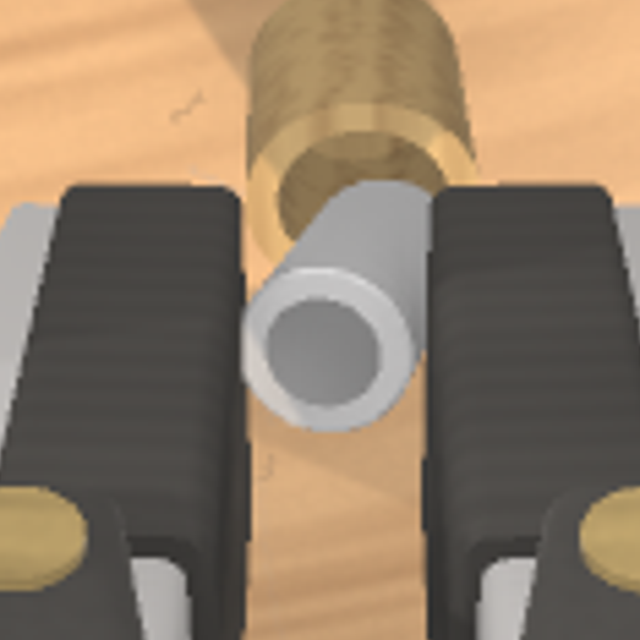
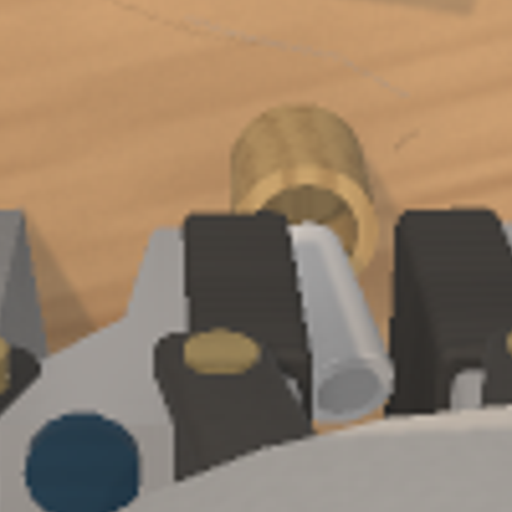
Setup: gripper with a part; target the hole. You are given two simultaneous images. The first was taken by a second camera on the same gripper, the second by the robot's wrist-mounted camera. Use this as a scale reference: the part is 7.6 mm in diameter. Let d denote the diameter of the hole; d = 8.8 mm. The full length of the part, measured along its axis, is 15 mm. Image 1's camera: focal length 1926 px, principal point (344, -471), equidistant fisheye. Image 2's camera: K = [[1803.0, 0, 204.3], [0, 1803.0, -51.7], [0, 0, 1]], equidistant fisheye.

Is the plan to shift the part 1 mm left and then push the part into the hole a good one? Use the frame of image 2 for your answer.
Not yet. That move goes the wrong way. Swing the part's tail end 11° left and 19° to the near side, pivoting on its tip. Move the part 1 mm right. Then slide it straight in.
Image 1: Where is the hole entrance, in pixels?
(363, 202)
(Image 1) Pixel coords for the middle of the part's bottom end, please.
(386, 252)
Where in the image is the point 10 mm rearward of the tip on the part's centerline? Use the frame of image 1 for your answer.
(344, 317)
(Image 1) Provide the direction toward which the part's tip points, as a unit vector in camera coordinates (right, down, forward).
[0.20, 0.07, 0.98]
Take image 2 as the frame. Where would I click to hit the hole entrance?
(305, 233)
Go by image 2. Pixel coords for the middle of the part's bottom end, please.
(296, 259)
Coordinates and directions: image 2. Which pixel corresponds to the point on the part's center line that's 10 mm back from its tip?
(331, 347)
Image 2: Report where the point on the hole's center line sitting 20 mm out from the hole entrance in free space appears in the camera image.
(319, 352)
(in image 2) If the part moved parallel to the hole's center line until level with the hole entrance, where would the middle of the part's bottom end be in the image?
(293, 234)
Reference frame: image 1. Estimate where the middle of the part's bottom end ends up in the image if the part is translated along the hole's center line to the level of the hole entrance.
(381, 201)
